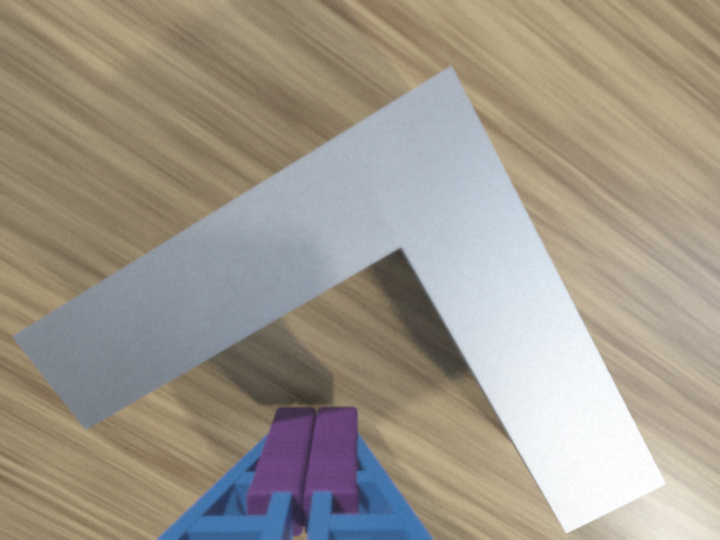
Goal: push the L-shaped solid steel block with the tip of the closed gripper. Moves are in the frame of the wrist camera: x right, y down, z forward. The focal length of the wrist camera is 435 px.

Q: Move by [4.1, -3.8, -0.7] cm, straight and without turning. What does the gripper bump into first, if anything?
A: The L-shaped solid steel block

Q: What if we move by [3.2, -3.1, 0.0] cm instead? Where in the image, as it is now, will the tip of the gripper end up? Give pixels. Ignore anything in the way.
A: [439, 306]
